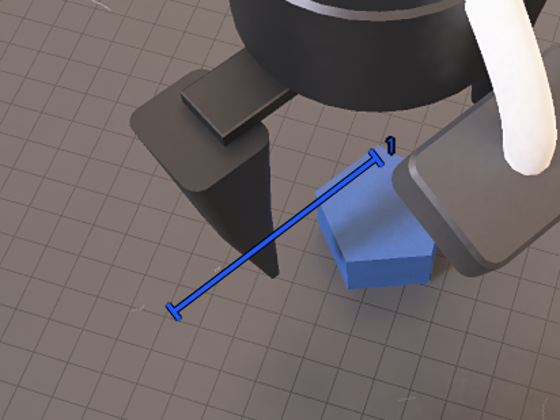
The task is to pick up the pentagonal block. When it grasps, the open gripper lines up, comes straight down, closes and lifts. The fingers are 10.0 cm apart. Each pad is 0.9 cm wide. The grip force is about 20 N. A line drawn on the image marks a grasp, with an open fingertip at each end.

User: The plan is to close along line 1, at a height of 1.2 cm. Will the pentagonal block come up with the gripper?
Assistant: No
